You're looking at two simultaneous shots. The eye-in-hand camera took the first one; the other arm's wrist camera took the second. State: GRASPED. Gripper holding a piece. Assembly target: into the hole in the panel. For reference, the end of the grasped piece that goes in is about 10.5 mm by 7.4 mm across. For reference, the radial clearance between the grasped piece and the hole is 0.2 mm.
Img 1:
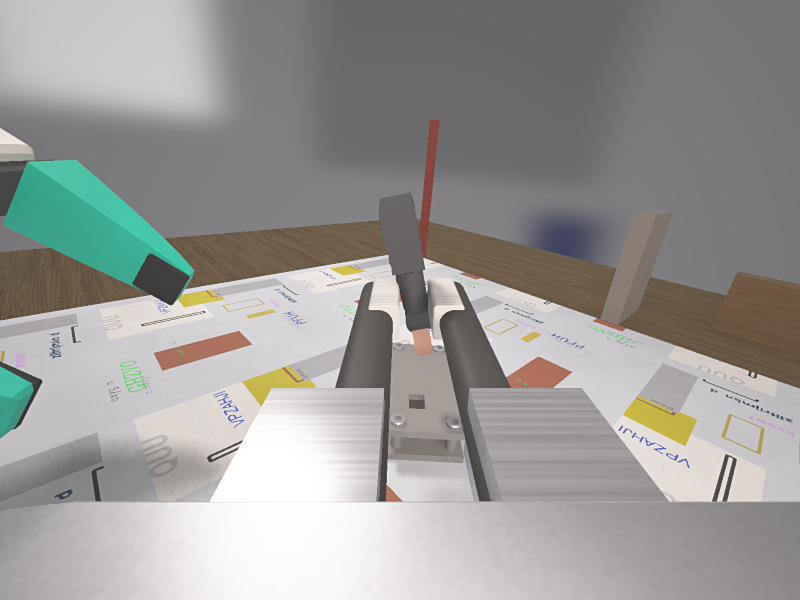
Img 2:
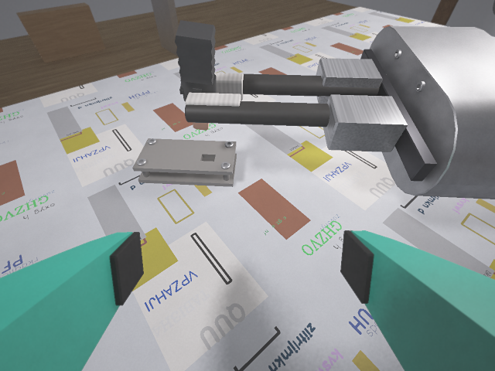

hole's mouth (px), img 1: [416, 401]
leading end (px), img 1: [424, 349]
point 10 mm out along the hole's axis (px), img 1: [418, 384]
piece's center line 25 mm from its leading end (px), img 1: [415, 304]
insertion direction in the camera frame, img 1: [-0.07, 0.92, 0.38]
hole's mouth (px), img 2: [208, 157]
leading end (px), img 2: [201, 126]
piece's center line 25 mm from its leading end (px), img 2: [199, 100]
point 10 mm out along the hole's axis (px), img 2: [206, 147]
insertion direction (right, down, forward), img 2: [0.01, 0.69, 0.73]
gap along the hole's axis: 28 mm
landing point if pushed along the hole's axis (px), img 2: [206, 156]
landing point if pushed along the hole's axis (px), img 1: [418, 399]
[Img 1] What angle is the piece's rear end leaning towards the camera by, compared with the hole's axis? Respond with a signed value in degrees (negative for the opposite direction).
9.4
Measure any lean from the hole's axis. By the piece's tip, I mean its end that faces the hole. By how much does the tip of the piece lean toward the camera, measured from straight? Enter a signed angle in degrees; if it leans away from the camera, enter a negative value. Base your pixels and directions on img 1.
-9.4°
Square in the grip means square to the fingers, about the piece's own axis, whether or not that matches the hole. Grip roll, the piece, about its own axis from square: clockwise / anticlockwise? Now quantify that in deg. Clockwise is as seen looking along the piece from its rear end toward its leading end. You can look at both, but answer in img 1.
1.3° anticlockwise
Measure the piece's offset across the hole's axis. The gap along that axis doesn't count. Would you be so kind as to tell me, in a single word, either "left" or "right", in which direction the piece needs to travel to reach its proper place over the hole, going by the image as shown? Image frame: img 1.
left
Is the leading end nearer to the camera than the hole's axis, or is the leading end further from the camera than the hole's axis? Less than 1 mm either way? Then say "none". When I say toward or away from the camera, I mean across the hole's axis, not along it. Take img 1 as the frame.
further
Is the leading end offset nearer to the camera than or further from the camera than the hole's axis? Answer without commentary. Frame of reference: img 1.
further
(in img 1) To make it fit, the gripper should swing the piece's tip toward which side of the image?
Left
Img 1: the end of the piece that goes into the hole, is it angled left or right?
right
